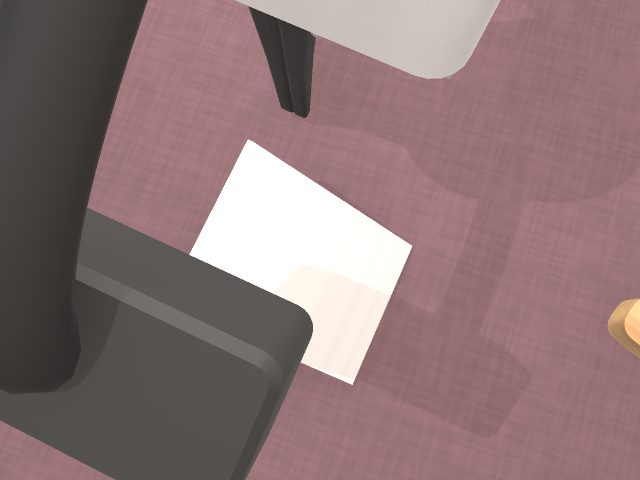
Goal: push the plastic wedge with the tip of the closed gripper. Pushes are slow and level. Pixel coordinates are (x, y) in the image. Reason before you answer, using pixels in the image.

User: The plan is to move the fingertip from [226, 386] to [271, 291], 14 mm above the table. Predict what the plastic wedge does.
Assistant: Center of mass: [280, 263]
Looking along the push, its line passes 1 mm right of the center of mass.
That leaves almost no lever to turn it.
Answer: It slides along with almost no turn.
